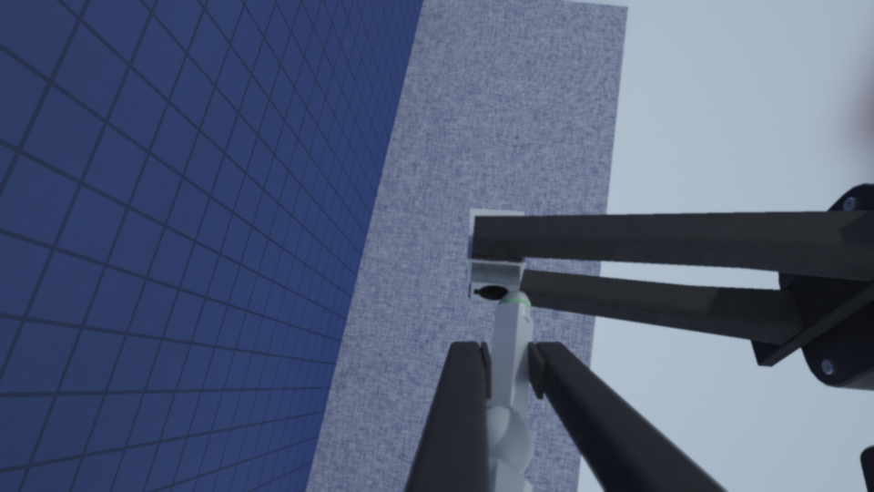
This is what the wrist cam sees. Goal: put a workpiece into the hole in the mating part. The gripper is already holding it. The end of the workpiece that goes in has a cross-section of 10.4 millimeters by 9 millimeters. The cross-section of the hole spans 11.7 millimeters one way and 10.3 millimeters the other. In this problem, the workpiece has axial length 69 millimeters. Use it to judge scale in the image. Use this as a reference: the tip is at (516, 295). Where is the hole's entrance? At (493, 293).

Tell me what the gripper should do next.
Tilt the workpiece's rear end 5 degrees right and 4 degrees to the far side, pivoting on its tip. Twist it 30 degrees clockwise, as seen from its rear end. Shift the workpiece 7.3 mm left and 2.2 mm to the far side. Then slide it straight in.
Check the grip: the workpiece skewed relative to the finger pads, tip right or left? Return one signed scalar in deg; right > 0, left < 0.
+10
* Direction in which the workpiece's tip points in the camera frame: [0.18, -0.77, 0.61]
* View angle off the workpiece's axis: 57 degrees
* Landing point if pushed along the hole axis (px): (516, 290)
